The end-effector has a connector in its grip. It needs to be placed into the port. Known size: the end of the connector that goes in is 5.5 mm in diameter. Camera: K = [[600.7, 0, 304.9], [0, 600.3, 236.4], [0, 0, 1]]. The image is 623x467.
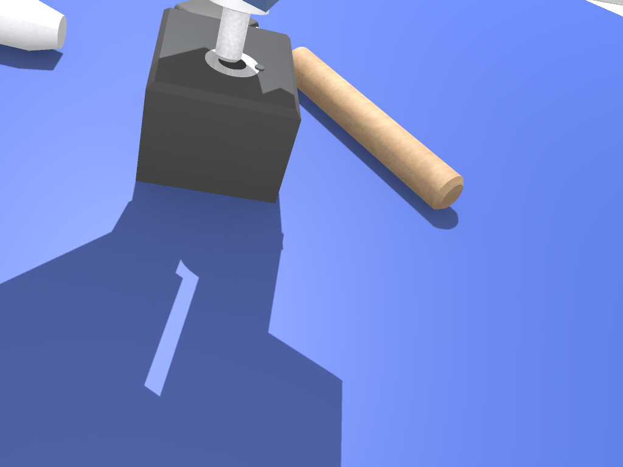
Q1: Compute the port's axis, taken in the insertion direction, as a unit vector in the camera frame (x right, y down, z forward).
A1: [-0.27, 0.72, 0.64]

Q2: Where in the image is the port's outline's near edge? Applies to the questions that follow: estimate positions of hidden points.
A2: (231, 69)

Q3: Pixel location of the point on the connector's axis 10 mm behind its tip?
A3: (237, 9)

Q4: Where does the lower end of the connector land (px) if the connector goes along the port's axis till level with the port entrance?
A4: (226, 61)

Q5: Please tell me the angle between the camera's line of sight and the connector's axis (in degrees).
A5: 75°

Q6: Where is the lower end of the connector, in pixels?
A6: (227, 59)

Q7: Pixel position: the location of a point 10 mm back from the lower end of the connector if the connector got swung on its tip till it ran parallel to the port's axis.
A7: (236, 12)

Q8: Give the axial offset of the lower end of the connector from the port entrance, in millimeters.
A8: 0.5 mm

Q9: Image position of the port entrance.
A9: (232, 62)

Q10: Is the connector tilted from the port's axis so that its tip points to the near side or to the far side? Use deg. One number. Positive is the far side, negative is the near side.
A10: -12

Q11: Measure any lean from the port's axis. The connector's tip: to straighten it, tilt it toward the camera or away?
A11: Away, by 12°.

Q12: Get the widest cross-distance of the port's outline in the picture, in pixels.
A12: 29 px

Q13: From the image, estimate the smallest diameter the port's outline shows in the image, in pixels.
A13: 13 px

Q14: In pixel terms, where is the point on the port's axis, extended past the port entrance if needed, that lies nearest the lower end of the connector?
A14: (232, 60)

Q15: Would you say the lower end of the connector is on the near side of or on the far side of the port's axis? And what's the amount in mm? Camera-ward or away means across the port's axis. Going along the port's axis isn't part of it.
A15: near side, 0.1 mm

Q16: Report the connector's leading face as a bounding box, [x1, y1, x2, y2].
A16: [218, 55, 236, 62]

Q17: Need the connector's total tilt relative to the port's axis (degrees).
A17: 12°
